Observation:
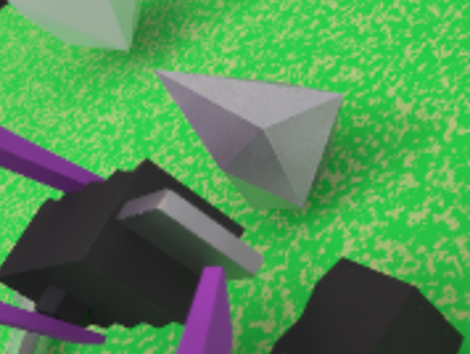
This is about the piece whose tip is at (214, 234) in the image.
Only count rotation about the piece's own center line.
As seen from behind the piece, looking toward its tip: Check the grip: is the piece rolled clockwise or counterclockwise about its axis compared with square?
Counterclockwise
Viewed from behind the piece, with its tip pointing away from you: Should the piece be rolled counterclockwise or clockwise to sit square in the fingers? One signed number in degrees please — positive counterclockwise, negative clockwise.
-12
